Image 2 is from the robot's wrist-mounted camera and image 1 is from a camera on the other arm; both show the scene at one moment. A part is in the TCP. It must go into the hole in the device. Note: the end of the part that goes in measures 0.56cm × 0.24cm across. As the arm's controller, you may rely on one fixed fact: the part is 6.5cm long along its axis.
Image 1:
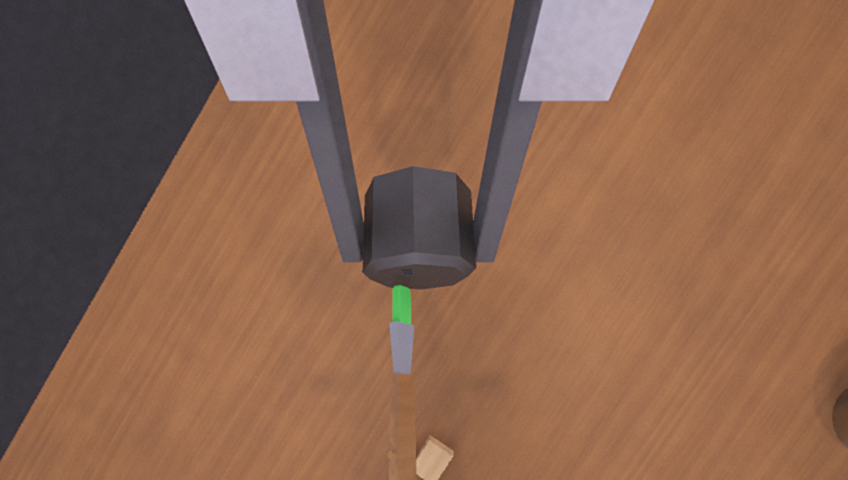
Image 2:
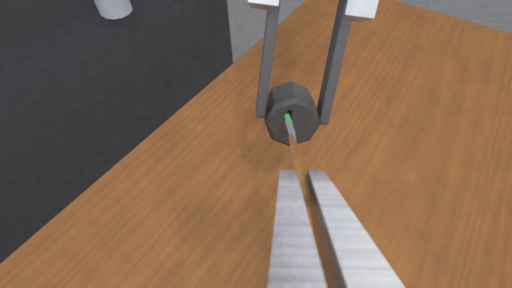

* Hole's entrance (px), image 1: (407, 272)
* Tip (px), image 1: (401, 287)
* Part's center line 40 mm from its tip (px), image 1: (402, 446)
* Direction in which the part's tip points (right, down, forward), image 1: [-0.02, -0.93, 0.36]
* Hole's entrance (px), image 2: (289, 114)
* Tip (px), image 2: (288, 117)
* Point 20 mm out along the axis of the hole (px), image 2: (293, 132)
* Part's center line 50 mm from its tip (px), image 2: (300, 173)
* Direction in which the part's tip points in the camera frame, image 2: [0.00, -0.56, 0.83]
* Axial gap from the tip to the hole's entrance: 5 mm
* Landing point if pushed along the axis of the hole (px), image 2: (287, 113)
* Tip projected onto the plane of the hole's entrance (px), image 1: (401, 271)

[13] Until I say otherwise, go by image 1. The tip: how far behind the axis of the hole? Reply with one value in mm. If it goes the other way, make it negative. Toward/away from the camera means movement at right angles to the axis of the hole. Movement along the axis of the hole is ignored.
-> -1

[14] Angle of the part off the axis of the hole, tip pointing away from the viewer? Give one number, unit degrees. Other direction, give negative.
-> 0

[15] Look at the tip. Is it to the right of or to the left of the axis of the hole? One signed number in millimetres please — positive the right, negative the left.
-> -2

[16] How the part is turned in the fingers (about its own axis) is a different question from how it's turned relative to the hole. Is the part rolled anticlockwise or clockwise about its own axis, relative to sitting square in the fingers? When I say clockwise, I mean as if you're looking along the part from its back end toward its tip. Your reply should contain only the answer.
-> Anticlockwise

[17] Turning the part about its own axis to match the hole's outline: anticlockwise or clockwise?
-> Clockwise
